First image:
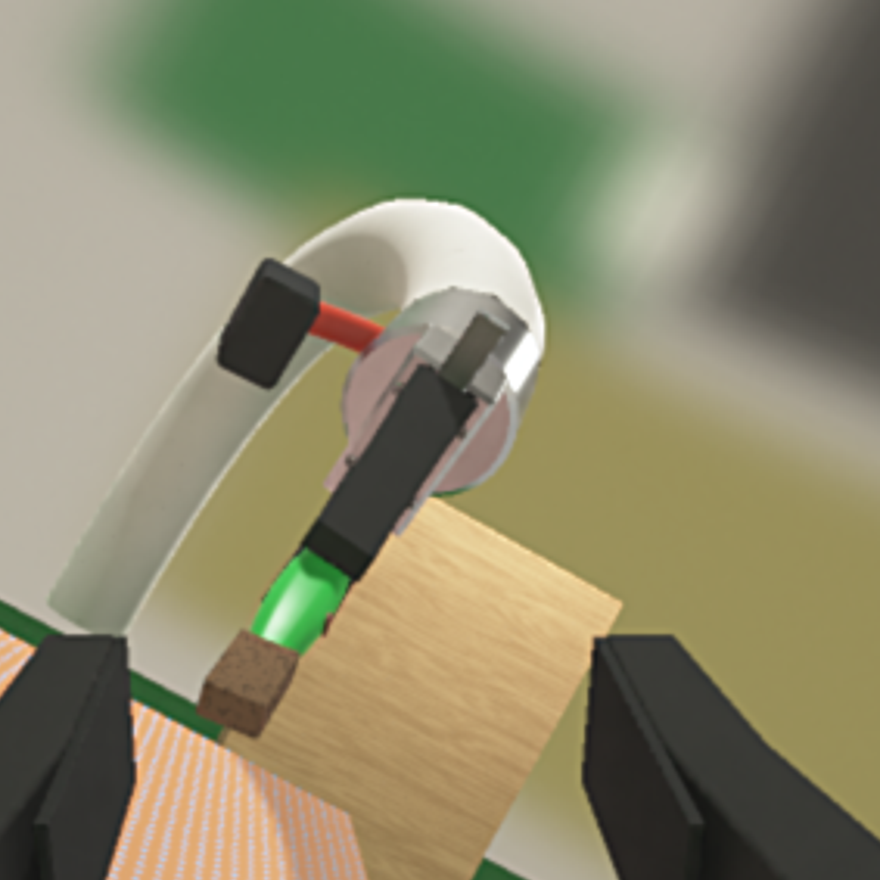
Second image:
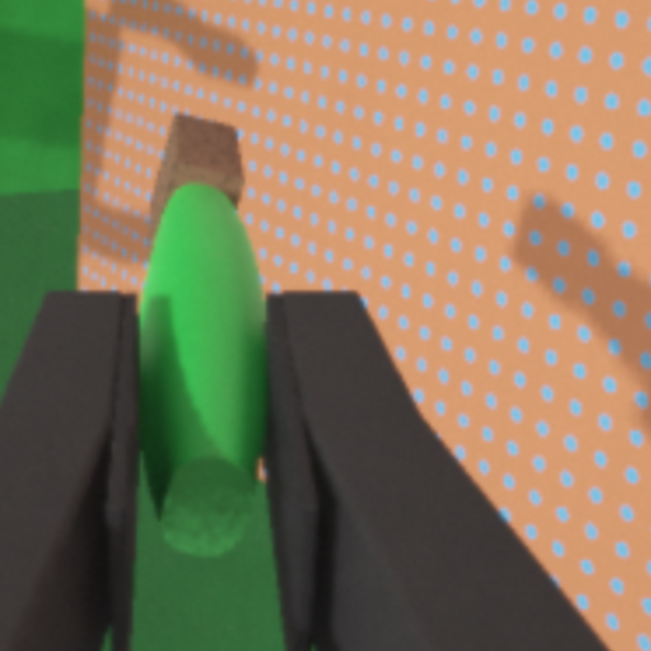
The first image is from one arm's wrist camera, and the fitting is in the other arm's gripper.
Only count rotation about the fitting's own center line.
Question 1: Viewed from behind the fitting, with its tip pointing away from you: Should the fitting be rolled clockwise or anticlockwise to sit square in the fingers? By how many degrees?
14° anticlockwise

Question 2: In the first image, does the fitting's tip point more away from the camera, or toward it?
Toward
